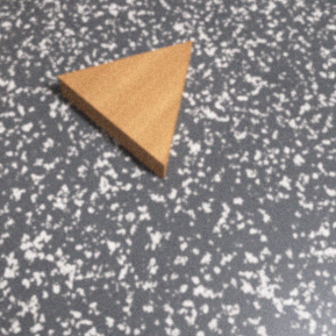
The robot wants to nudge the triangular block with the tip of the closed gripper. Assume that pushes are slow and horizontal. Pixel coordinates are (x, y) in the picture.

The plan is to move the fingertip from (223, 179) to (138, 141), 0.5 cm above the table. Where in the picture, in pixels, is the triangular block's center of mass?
(138, 99)

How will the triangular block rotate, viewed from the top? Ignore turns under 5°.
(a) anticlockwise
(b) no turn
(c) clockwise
c
